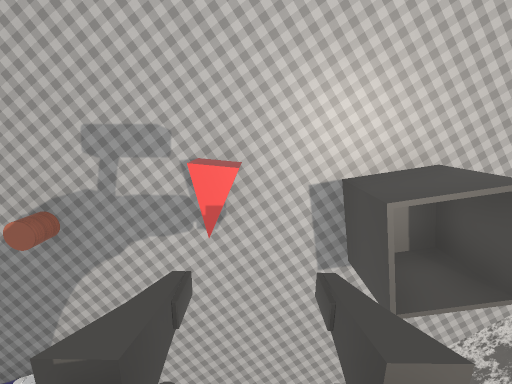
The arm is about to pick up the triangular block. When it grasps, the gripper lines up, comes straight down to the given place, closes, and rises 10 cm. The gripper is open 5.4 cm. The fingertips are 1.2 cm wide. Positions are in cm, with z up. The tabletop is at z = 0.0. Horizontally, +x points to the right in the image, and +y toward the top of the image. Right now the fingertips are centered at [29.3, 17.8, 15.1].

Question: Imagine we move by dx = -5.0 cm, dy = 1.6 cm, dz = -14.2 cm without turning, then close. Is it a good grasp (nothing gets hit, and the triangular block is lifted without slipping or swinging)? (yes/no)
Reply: no
